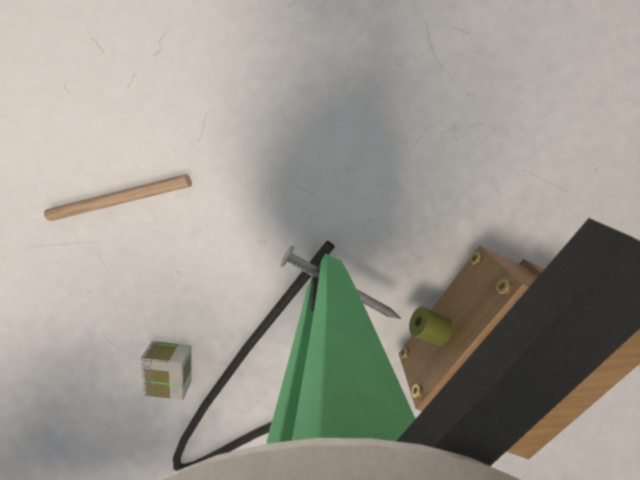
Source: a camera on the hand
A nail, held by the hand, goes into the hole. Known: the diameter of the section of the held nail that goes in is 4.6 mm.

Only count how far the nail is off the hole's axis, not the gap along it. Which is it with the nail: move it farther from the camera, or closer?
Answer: Move it closer to the camera, 1.4 mm.

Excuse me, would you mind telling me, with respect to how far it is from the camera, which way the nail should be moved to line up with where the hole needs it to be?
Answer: Nearer the camera

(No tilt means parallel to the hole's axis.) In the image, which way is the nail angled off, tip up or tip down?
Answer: Tip down

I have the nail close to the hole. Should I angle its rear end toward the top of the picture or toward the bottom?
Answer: Bottom

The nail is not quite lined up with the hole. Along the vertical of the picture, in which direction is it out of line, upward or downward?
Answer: Downward

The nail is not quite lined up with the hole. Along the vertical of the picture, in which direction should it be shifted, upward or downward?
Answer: Upward

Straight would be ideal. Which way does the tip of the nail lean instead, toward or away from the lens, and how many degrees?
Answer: Away from the lens, 4°
